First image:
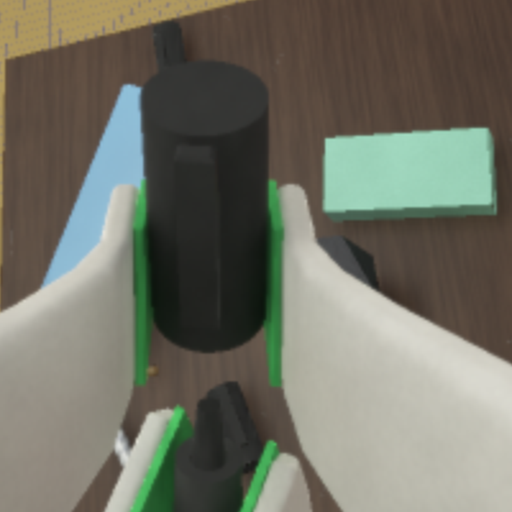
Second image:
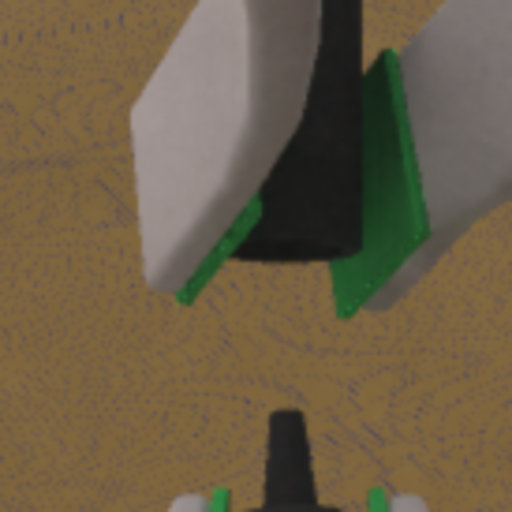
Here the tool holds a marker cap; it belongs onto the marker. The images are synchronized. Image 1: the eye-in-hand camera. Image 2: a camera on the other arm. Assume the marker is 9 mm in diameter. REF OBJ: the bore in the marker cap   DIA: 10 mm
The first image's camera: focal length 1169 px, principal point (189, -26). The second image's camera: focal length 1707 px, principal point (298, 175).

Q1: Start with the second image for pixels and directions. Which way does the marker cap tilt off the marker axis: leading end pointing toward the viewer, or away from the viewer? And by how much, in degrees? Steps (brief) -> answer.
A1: Leading end at (281, 251)
10 mm back along its center line: (283, 132)
If it were straight, that would be at (277, 137)
The difference has a component of 6.8 px toward the viewer
At about 4.47 px/mm, that's 6.8 / 4.47 = 1.5 mm
Its tail end leans asin(1.5 / 10) = 9° that way, so its leading end points away from the viewer
So: Away, 9°
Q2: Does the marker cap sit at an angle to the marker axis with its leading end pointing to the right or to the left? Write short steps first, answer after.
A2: Leading end at (281, 251)
10 mm back along its center line: (283, 132)
If it were straight, that would be at (277, 137)
The difference has a component of 5.8 px to the right
At about 11.98 px/mm, that's 5.8 / 11.98 = 0.5 mm
Its tail end leans asin(0.5 / 10) = 3° that way, so its leading end points to the left
So: Left
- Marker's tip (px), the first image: (208, 405)
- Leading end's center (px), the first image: (209, 310)
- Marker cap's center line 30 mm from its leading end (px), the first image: (204, 96)
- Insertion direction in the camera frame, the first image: [0.00, 0.94, 0.35]
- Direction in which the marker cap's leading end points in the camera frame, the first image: [0.03, 0.87, 0.49]
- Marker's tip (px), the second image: (286, 413)
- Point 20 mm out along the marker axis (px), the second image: (278, 176)
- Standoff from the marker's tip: 13.5 mm
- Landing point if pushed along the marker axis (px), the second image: (288, 413)
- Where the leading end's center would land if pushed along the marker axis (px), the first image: (209, 405)
